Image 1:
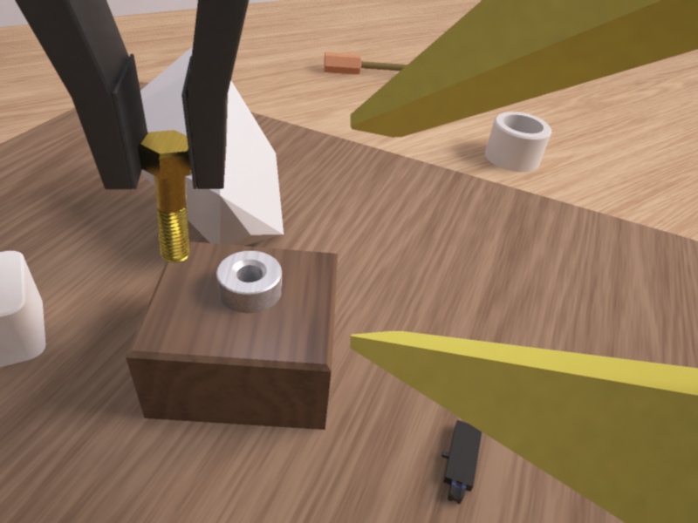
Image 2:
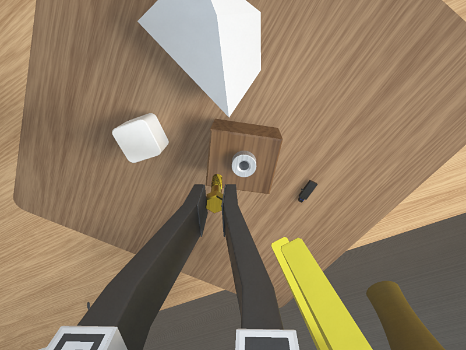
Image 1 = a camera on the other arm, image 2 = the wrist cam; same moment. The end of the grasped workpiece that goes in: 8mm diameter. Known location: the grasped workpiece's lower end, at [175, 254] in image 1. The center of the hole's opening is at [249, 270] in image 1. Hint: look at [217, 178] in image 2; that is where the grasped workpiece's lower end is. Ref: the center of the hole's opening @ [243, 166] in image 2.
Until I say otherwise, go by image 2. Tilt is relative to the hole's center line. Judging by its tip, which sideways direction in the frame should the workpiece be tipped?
Right

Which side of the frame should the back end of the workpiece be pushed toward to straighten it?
Left

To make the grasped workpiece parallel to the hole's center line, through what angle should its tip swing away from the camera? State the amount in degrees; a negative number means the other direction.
-1

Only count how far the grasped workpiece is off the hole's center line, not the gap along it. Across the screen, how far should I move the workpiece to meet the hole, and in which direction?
19.8 mm to the right

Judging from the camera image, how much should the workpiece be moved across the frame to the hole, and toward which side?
19.8 mm toward the right

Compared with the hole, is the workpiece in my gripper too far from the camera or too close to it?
It's too far from the camera.

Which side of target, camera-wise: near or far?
Far.
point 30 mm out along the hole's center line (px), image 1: [245, 191]
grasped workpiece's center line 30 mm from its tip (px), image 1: [169, 163]
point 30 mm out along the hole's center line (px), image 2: [243, 185]
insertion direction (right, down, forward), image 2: [0.03, -0.47, 0.88]
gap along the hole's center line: 11.2 mm
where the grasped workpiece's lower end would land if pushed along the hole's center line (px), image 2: [218, 171]
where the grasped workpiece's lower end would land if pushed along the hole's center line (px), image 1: [180, 282]
